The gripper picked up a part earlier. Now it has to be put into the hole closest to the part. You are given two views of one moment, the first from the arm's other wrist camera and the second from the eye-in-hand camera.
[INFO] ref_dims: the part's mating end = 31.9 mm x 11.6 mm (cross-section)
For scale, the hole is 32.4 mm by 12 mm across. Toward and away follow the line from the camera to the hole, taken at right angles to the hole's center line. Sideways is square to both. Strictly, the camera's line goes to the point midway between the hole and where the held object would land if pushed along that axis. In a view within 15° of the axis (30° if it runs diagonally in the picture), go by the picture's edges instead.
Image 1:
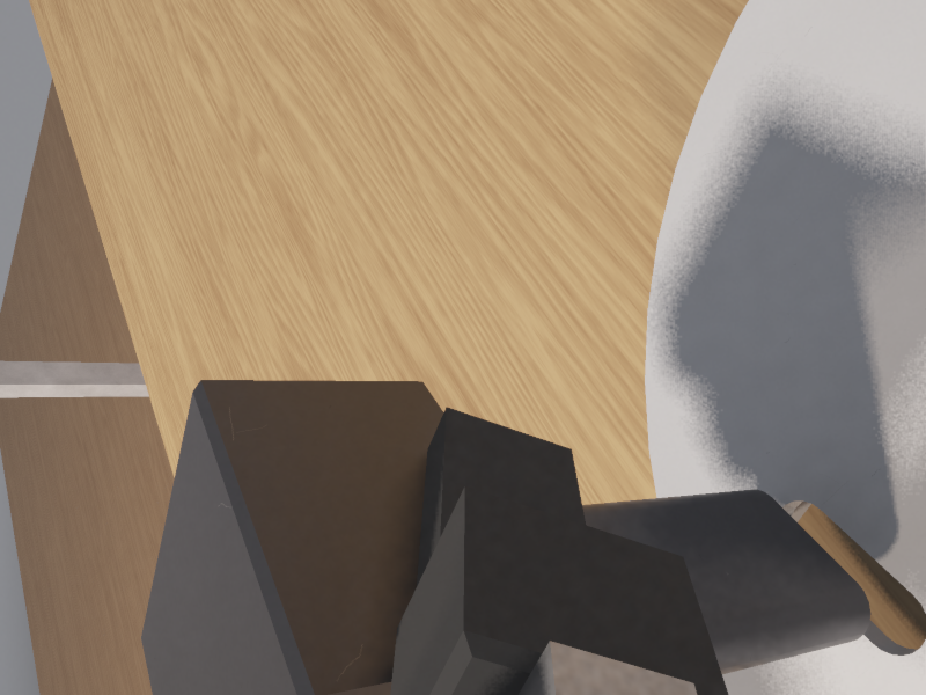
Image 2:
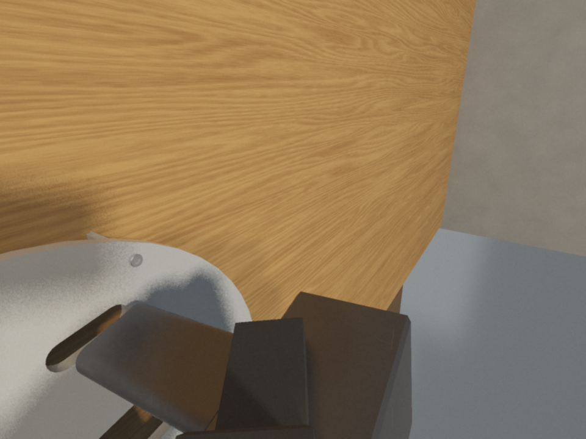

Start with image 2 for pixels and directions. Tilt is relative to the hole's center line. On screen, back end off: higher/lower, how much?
Higher, 6.2°
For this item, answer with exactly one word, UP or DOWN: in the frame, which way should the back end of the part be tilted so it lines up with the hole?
DOWN
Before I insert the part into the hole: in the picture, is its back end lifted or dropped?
Lifted
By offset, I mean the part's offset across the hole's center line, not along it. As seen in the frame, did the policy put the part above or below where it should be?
Above
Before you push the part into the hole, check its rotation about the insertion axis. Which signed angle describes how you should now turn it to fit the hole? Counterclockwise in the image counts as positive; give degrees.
-1.6°
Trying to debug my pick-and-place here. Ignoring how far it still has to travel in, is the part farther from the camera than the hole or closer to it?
Farther
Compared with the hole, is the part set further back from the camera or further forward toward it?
Further back
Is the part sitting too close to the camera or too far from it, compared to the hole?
Too far
